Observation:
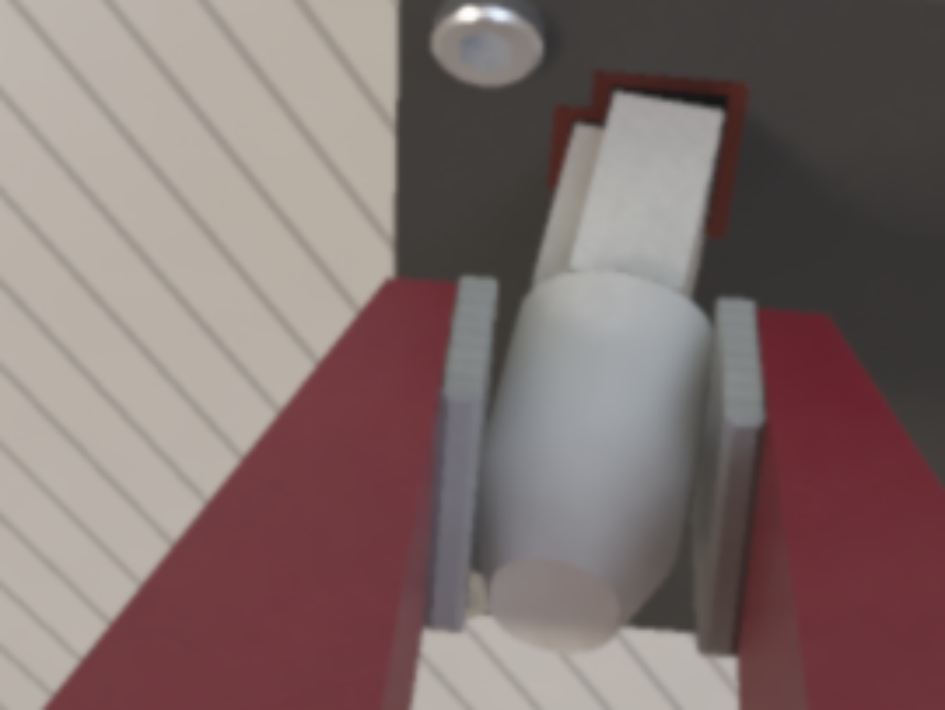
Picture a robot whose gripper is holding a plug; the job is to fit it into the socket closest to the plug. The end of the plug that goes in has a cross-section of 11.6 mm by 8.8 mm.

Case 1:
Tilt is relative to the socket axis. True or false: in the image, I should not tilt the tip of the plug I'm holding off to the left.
False
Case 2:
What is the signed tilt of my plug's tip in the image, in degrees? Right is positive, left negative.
8°
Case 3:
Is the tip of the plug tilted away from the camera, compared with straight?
Yes
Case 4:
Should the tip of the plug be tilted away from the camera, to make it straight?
No
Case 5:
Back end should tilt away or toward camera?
away
